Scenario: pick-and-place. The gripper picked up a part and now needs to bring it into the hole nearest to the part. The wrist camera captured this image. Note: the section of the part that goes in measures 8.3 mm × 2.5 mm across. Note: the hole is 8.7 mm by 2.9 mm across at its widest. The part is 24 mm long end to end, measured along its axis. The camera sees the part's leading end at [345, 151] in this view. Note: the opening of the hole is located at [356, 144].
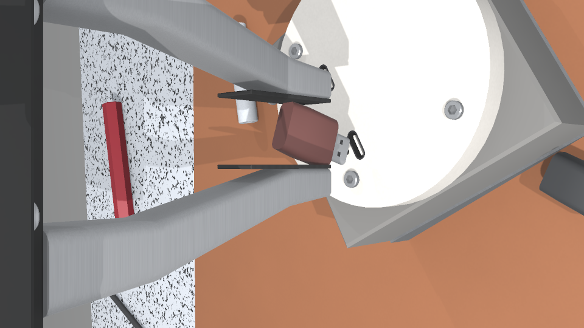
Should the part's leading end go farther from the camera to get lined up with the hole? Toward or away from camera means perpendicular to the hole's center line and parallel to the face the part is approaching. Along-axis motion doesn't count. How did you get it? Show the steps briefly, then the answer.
Tip at [345, 151], hole at [356, 144]
Gap along the axis ≈ 6.2 mm
Pushed straight in, it lands at [358, 151]
Its miss has a component of 2.4 px closer to the camera
Scale that way ≈ 2.65 px/mm
Offset = 2.4 / 2.65 = 0.9 mm
=> yes

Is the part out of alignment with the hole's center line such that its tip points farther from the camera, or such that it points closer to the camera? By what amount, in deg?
9° closer

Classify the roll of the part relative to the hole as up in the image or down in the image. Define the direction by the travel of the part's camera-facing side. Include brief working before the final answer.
Across its tip, its midline runs from [342, 165] to [348, 138]
Matched to the hole, that would run from [347, 163] to [343, 140]
So it's rolled about 29° down in the image
=> down

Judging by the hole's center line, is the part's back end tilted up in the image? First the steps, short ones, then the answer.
Tip at [345, 151]
20 mm back along its center line: [293, 129]
If it were straight, that would be at [298, 151]
The difference has a component of 21.8 px up in the image
At about 3.67 px/mm, that's 21.8 / 3.67 = 5.9 mm
Its back end leans asin(5.9 / 20) = 17° that way, so its tip points down in the image
=> yes

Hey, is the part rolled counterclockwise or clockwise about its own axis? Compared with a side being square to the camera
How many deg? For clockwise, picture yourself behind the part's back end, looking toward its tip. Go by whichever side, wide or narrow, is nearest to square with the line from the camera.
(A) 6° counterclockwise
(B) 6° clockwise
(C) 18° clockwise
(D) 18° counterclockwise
D

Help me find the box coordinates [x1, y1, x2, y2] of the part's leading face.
[340, 138, 350, 165]

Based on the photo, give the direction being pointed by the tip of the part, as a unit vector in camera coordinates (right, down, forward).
[0.75, 0.29, 0.59]

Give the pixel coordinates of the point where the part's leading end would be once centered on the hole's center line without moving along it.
[343, 144]
